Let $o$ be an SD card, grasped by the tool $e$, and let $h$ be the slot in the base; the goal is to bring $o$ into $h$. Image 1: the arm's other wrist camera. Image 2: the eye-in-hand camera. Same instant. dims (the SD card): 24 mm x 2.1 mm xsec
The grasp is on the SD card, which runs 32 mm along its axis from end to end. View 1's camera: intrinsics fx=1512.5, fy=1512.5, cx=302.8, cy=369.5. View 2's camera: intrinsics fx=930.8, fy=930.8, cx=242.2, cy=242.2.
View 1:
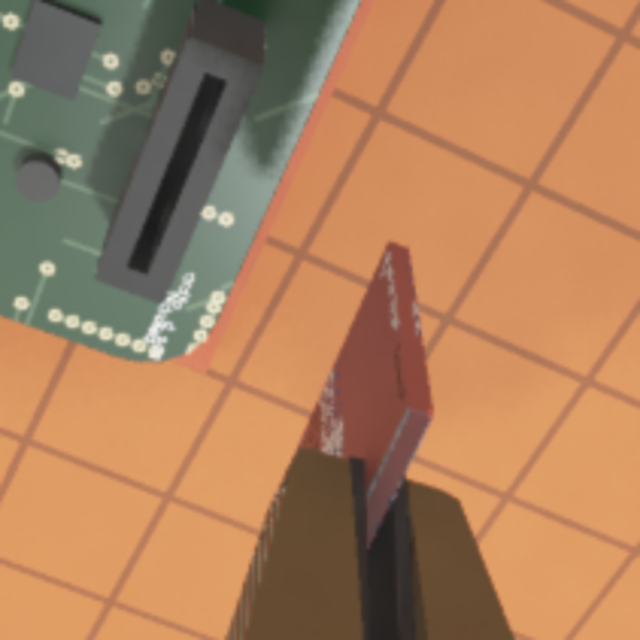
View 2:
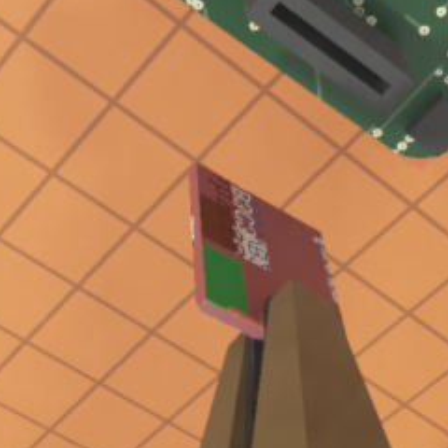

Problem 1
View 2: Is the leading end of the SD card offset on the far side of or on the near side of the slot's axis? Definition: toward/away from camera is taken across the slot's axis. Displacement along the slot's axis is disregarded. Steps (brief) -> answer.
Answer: View 2: leading end at (256, 202), slot at (332, 50)
View 1: leading end at (351, 349), slot at (175, 177)
Let g be the gap along the axis, d the offset away from view 2's camera, and s the offset to the right in view 2
s ≈ -15.5 mm
In view 2 it looks 19.2 mm out along the axis: 0.42 g + 0.9 d + 0.11 s = 19.2
In view 1 it looks 12.7 mm out along the axis: 0.41 g - 0.55 d - 0.72 s = 12.7
Solving: g = 21.5 mm, d = 13.2 mm
Answer: Far side

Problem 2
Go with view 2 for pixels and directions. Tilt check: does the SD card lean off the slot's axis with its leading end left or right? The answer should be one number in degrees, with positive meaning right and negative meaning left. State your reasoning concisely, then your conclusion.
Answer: Leading end at (256, 202)
20 mm back along its center line: (269, 283)
If it were straight, that would be at (262, 281)
The difference has a component of 6.4 px right
At about 7.26 px/mm, that's 6.4 / 7.26 = 0.9 mm
Its back end leans asin(0.9 / 20) = 3° that way, so its leading end points left
Answer: -3

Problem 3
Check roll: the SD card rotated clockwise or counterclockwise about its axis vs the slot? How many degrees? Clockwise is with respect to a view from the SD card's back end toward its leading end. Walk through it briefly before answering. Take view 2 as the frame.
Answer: Across its leading end, its midline runs from (192, 166) to (317, 235)
Matched to the slot, that would run from (193, 164) to (315, 237)
So it's rolled about 2° counterclockwise
Answer: Counterclockwise, 2°
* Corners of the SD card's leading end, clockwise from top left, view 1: (388, 239), (409, 247), (316, 451), (297, 445)
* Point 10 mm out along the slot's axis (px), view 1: (166, 217)
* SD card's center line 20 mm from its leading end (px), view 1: (357, 456)
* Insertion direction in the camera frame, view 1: [0.01, -0.52, 0.86]
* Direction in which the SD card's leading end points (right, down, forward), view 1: [0.00, -0.47, 0.88]
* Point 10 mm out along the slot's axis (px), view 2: (338, 76)
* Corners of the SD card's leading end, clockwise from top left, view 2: (196, 161), (321, 231), (312, 240), (188, 171)
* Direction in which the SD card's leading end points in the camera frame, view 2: [-0.08, -0.60, 0.80]
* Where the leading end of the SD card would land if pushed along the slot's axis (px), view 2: (251, 135)
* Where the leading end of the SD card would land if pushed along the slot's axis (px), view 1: (348, 251)

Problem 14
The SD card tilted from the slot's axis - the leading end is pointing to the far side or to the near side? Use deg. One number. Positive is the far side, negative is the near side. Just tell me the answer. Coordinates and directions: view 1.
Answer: 3

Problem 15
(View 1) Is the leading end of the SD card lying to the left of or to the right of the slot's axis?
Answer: Right

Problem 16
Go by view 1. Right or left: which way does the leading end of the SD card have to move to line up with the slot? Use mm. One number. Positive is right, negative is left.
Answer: -19.2

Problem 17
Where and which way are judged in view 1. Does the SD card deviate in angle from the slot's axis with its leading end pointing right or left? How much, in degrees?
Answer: 0°
